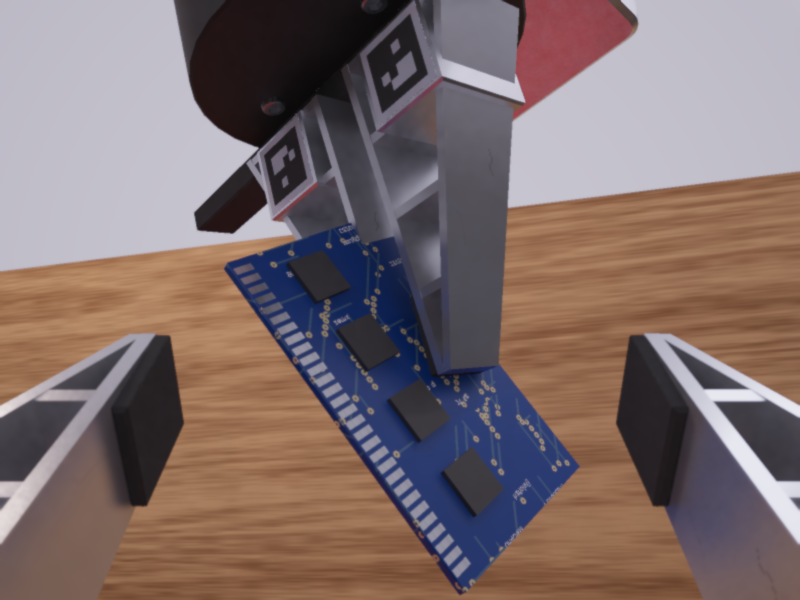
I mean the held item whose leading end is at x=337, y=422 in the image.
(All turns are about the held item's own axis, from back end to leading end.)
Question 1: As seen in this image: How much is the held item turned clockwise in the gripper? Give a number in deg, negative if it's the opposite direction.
-13
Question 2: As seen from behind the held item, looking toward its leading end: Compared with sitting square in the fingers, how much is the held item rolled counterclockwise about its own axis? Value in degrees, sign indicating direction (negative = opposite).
-13
